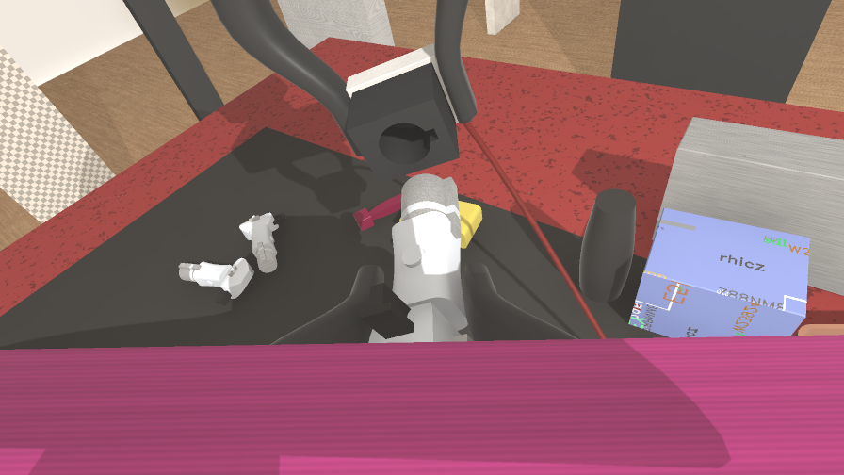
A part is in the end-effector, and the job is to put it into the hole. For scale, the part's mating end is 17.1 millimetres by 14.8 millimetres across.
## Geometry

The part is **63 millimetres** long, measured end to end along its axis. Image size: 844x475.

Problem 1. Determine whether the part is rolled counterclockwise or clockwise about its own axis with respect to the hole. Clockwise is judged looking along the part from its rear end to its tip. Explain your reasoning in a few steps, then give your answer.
Across its tip, its midline runs from [402, 199] to [449, 181]
Matched to the hole, that would run from [401, 197] to [450, 183]
So it's rolled about 4° counterclockwise
=> counterclockwise

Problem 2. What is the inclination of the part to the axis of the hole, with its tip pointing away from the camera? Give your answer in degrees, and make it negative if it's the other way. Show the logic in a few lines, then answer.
If it were straight, the part would be seen about 44° from end-on
It's seen about 44° from end-on
Its rear end leans 44 - 44 = 0°
=> 0

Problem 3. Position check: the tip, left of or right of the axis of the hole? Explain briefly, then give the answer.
Tip at [425, 190], hole at [404, 144]
Gap along the axis ≈ 3.7 mm
Pushed straight in, it lands at [425, 182]
Its miss has a component of 20.2 px right
Scale that way ≈ 3.3 px/mm
Offset = 20.2 / 3.3 = 6.1 mm
=> right

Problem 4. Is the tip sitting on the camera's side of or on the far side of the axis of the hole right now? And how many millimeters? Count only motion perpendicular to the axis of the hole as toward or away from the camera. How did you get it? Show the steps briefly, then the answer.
Tip at [425, 190], hole at [404, 144]
Gap along the axis ≈ 3.7 mm
Pushed straight in, it lands at [425, 182]
Its miss has a component of 37.9 px away from the camera
Scale that way ≈ 2.55 px/mm
Offset = 37.9 / 2.55 = 14.9 mm
=> 14.9 mm to the far side
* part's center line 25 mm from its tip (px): [427, 254]
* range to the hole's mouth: 13.1 cm
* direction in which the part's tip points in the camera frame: [-0.02, -0.77, 0.64]
